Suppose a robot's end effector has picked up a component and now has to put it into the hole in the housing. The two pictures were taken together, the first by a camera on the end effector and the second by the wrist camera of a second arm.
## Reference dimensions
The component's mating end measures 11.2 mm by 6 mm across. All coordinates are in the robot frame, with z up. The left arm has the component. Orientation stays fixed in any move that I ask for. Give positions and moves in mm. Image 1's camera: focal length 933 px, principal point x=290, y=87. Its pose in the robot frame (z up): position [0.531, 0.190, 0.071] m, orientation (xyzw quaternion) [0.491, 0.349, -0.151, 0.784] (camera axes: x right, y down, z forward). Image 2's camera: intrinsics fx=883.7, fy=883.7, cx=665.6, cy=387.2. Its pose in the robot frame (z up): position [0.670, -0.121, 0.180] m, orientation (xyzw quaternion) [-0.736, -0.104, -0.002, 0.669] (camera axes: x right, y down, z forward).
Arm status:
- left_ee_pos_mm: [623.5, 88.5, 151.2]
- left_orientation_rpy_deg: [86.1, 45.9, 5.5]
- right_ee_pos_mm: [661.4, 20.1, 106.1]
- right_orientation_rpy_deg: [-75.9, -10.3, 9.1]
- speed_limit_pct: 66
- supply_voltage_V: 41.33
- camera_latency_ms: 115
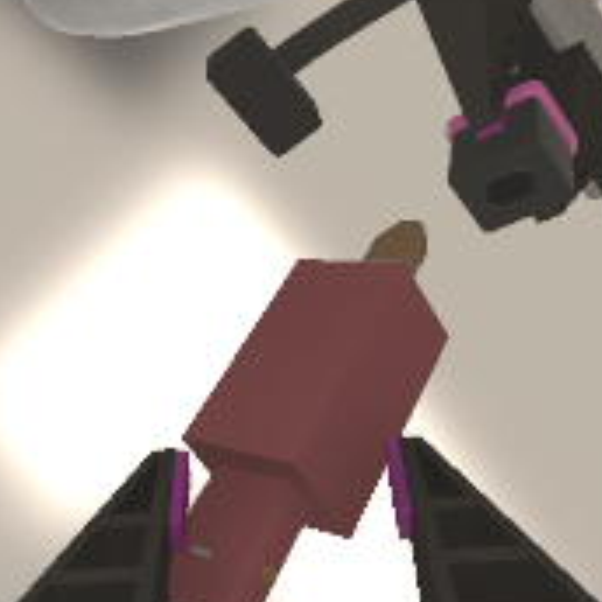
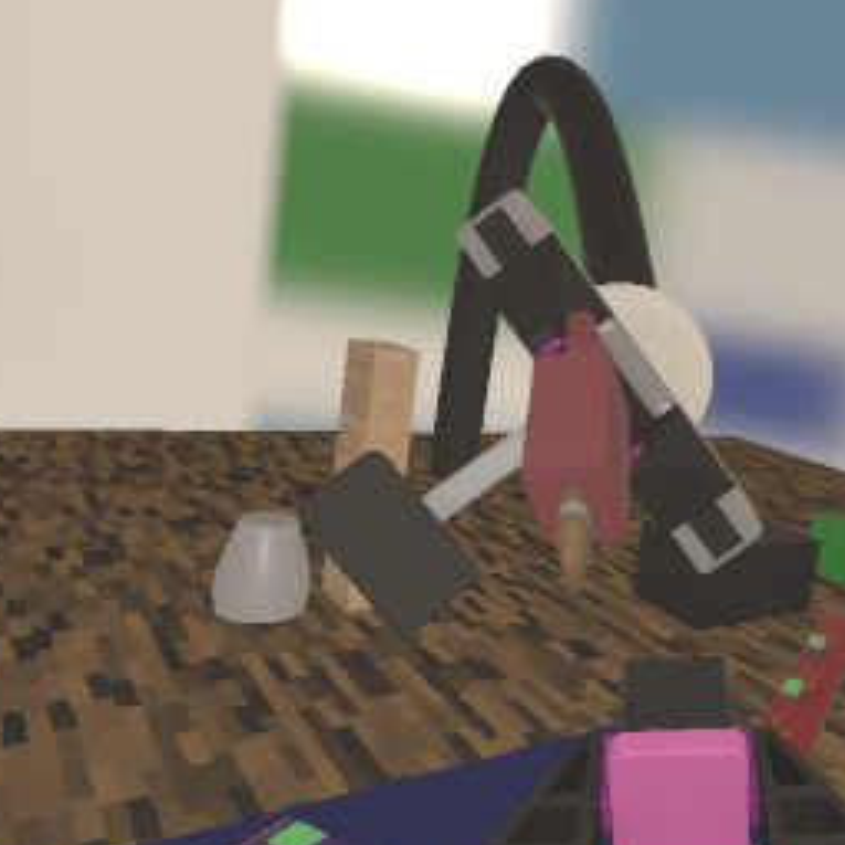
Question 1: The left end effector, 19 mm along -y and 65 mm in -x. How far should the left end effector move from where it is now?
[-65.0, -19.0, 0.0]
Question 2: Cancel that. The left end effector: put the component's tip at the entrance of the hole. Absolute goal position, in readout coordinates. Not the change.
[650.0, 65.3, 138.6]
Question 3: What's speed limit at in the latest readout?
66%
